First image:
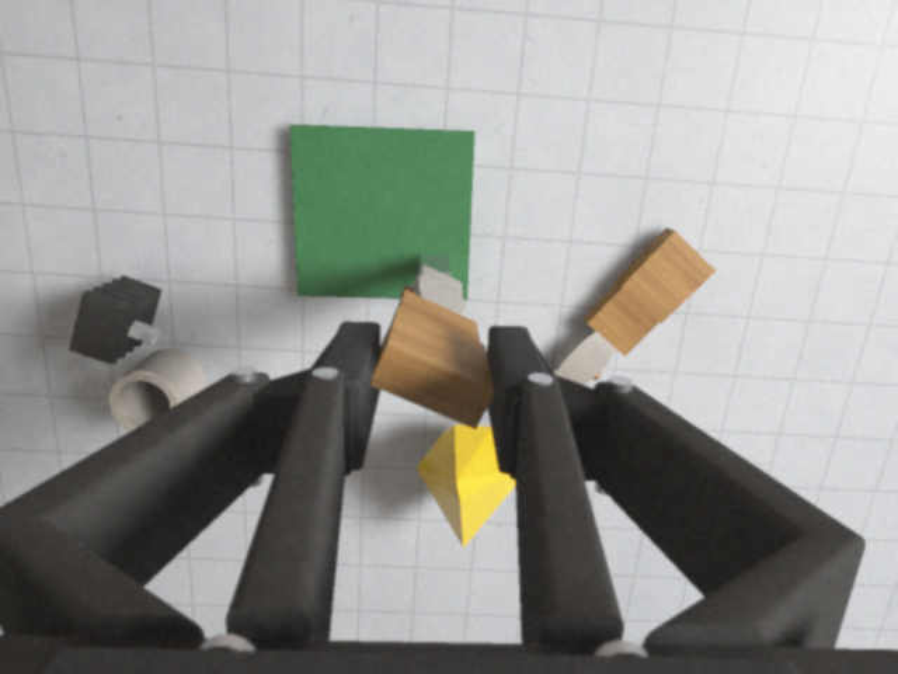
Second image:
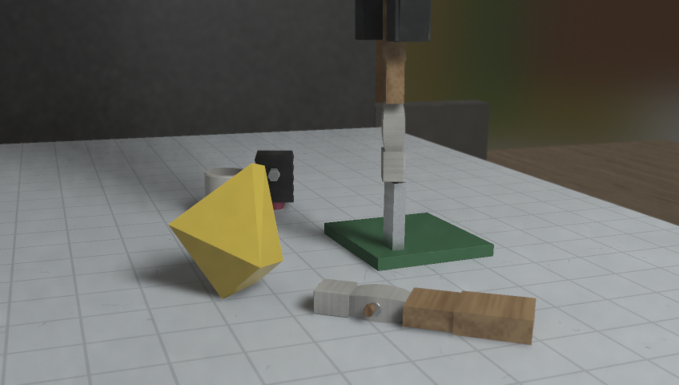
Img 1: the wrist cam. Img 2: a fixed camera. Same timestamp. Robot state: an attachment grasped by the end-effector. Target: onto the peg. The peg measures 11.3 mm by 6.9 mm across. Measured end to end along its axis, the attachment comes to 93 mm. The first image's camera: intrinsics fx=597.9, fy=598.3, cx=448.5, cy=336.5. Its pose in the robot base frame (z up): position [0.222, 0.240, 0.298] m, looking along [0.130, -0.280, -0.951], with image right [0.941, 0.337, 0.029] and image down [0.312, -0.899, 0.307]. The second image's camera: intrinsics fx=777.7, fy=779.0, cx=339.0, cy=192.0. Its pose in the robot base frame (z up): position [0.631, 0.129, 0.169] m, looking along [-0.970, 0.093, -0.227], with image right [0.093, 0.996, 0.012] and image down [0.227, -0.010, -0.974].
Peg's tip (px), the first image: (435, 281)
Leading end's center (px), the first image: (435, 287)
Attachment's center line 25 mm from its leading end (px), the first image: (435, 305)
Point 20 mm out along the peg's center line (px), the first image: (435, 294)
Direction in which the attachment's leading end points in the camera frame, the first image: [-0.01, -0.32, 0.95]
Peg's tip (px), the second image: (395, 181)
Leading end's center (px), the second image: (392, 179)
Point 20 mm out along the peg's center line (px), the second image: (396, 143)
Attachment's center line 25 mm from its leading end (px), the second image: (393, 131)
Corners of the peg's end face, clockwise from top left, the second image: (384, 179), (396, 178), (406, 182), (394, 183)
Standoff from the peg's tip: 1.2 mm
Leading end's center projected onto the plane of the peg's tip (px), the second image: (392, 181)
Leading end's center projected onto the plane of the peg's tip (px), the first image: (435, 286)
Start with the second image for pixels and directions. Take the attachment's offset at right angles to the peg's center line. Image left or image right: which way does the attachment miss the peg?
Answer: Image left
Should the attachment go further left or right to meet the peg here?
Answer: right
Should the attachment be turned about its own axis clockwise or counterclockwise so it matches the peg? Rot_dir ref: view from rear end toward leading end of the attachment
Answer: Counterclockwise
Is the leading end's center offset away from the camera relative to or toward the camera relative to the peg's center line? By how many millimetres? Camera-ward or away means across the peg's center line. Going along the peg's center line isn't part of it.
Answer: Toward, 1.0 mm
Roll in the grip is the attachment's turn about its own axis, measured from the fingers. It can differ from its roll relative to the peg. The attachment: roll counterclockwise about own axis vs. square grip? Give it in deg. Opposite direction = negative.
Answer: -23.3
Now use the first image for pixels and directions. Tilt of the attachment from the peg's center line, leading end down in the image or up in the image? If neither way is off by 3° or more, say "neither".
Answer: neither
